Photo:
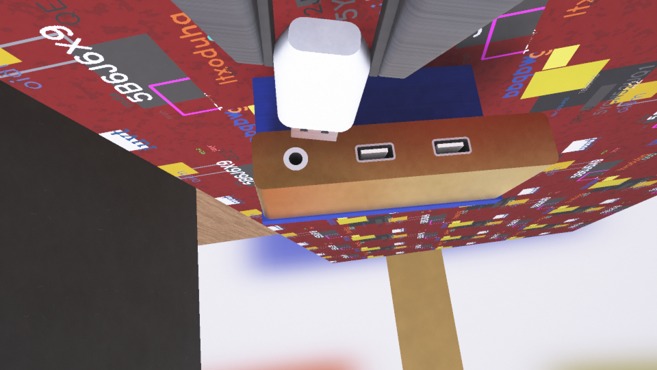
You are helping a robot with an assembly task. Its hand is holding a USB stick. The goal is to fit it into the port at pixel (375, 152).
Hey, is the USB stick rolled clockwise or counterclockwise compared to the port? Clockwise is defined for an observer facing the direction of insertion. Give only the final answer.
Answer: Clockwise

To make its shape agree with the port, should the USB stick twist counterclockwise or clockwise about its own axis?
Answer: Counterclockwise

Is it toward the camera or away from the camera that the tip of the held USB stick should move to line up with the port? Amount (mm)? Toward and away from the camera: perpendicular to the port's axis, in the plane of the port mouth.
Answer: Away, 14.7 mm

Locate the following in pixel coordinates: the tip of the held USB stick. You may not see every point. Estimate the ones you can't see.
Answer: (314, 131)

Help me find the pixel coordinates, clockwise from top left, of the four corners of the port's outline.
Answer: (356, 147), (391, 144), (393, 157), (358, 160)

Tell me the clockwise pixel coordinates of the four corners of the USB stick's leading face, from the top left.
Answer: (292, 121), (337, 126), (336, 141), (290, 137)

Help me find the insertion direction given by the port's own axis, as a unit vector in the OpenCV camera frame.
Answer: [-0.08, 0.29, 0.95]

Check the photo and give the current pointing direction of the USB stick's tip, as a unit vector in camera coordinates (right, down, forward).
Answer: [-0.08, 0.29, 0.95]

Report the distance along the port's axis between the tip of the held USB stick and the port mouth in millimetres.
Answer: 34.9 mm

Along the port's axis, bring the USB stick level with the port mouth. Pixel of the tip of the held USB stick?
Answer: (309, 173)

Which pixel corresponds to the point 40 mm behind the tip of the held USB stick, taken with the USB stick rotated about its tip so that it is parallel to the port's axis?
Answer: (324, 40)
